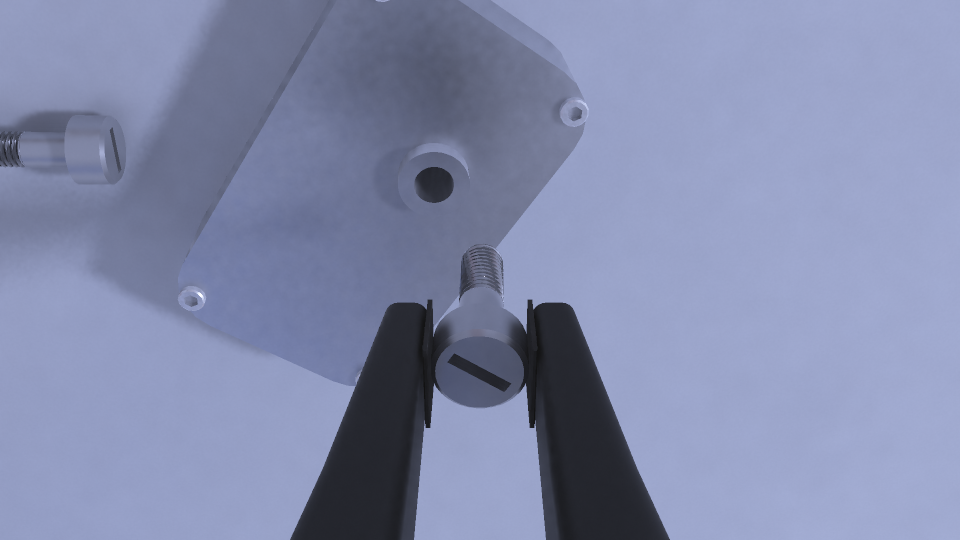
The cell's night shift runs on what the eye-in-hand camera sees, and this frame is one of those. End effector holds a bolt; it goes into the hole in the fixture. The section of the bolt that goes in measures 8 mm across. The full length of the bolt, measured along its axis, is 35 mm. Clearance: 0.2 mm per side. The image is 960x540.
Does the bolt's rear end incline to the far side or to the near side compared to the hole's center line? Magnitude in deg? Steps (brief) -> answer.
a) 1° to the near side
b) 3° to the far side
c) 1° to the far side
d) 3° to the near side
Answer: If it were straight, the bolt would be seen about 32° from end-on
It's seen about 29° from end-on
Its rear end leans 32 - 29 = 3° to the near side, so its tip points to the far side
Final answer: d

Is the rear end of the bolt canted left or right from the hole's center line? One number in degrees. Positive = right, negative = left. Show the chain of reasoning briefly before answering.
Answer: Tip at (482, 261)
30 mm back along its center line: (480, 354)
If it were straight, that would be at (496, 360)
The difference has a component of 16.1 px left
At about 6.32 px/mm, that's 16.1 / 6.32 = 2.5 mm
Its rear end leans asin(2.5 / 30) = 5° that way, so its tip points right
Final answer: -5

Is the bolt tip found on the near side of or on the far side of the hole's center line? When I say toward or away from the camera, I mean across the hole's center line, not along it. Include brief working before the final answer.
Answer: Tip at (482, 261), hole at (434, 185)
Gap along the axis ≈ 24.1 mm
Pushed straight in, it lands at (473, 202)
Its miss has a component of 20.8 px to the far side
Scale that way ≈ 4.21 px/mm
Offset = 20.8 / 4.21 = 4.9 mm
Final answer: far side
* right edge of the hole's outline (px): (453, 183)
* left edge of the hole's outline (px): (414, 187)
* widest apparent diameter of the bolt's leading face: 40 px
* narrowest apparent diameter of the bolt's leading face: 35 px
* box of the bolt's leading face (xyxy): [462, 243, 502, 278]
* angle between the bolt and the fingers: 2°
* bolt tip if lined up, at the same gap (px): (437, 243)
